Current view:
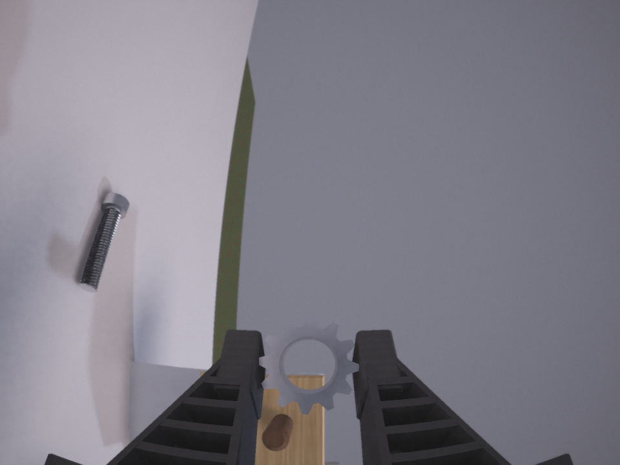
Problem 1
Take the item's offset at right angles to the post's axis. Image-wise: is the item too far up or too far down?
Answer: Too far up
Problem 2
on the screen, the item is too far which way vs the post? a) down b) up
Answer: b
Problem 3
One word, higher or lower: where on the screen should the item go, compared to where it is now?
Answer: lower
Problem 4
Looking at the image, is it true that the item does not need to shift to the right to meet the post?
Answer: Yes
